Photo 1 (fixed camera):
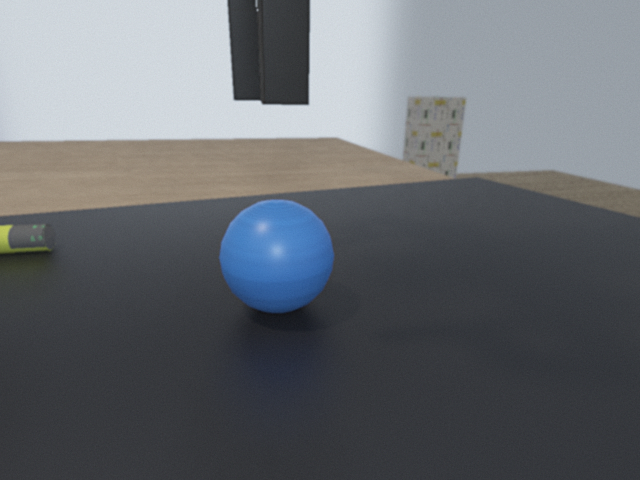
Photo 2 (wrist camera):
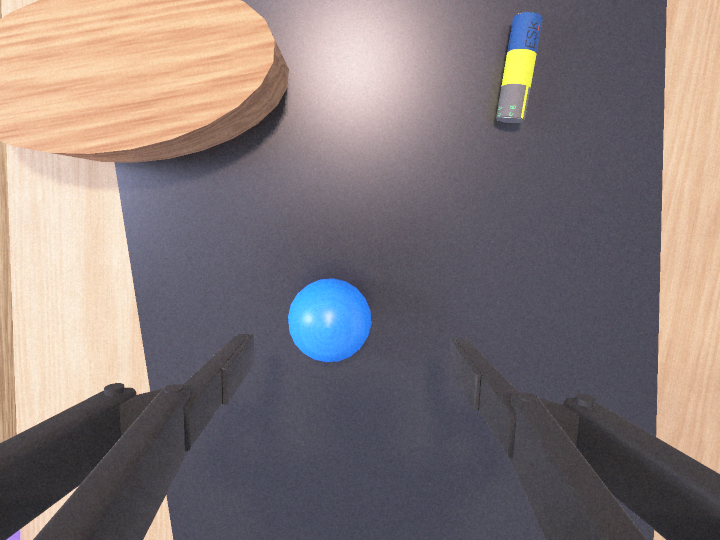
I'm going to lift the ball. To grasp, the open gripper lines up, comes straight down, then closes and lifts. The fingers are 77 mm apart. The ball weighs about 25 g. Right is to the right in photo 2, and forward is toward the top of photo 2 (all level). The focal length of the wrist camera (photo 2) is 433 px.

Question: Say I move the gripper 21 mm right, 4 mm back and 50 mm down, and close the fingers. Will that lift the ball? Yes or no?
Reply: No

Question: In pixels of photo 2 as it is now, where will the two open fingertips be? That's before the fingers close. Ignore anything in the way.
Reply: [319, 323] and [470, 327]

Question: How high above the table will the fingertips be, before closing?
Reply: 27 mm
